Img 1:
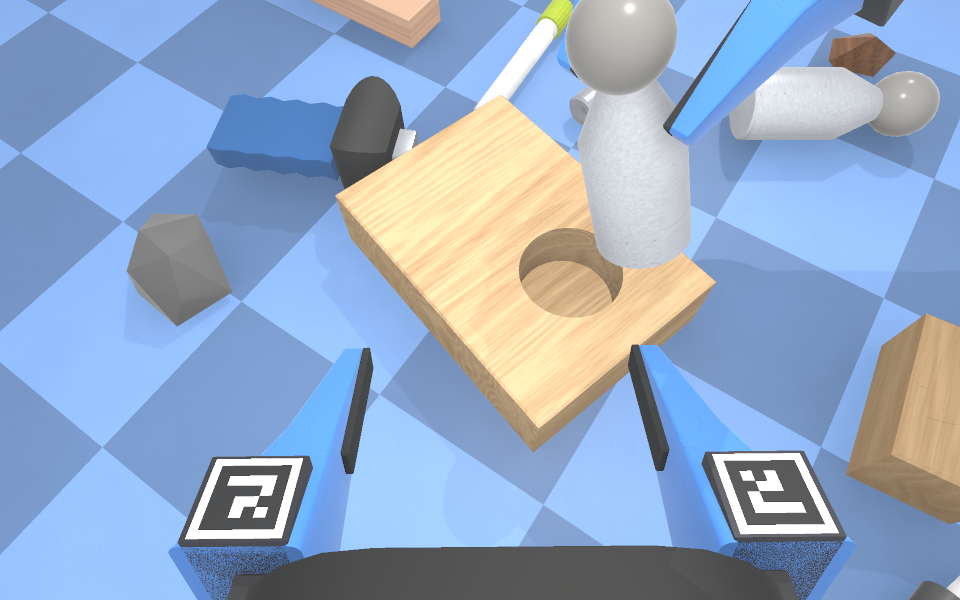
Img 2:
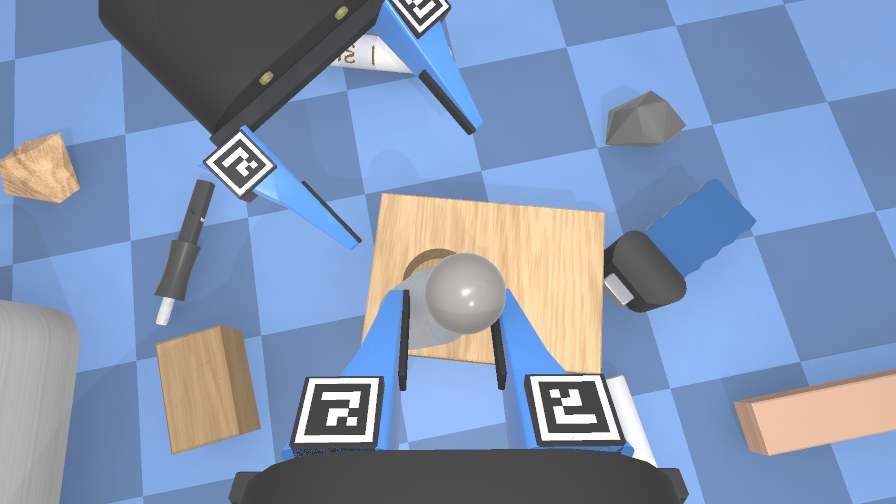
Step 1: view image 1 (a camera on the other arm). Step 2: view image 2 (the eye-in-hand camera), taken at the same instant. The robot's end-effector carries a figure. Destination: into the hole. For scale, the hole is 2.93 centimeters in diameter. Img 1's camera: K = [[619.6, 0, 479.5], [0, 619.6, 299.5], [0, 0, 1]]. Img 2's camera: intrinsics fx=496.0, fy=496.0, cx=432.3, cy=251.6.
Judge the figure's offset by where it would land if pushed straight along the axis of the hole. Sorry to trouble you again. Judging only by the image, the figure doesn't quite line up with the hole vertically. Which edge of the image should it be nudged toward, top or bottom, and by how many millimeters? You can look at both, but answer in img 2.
Top, 14.8 mm
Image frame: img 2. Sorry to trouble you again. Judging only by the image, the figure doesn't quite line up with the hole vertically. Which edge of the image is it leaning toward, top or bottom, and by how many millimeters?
Bottom, 14.8 mm
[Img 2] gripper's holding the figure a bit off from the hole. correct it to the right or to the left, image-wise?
to the right
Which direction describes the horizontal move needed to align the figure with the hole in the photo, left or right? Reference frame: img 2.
Right
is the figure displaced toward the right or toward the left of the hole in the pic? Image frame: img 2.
toward the left
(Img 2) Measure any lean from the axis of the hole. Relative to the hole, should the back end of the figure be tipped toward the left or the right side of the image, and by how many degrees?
Toward the left side, 20 degrees
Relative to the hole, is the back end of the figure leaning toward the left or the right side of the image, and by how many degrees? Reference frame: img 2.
Toward the right side, 20 degrees
